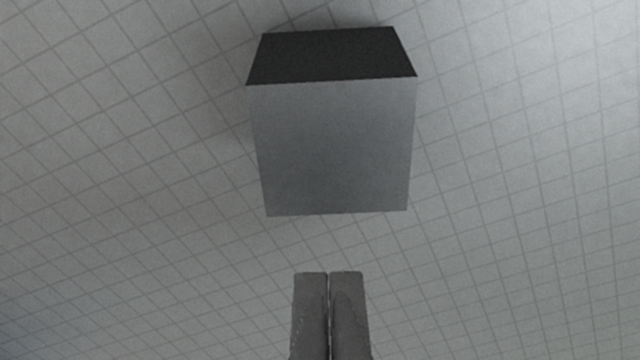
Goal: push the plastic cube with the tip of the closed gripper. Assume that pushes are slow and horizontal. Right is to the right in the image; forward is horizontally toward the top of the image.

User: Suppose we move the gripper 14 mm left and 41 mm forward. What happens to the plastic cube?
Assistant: It slides, and turns clockwise by about 25° (seen from above).

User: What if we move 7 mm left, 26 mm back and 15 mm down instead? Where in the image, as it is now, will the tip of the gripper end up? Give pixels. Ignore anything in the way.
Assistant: [308, 303]

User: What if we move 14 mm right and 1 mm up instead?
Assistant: [377, 290]

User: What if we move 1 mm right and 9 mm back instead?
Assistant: [331, 308]

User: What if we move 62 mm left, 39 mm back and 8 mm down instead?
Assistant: [152, 343]
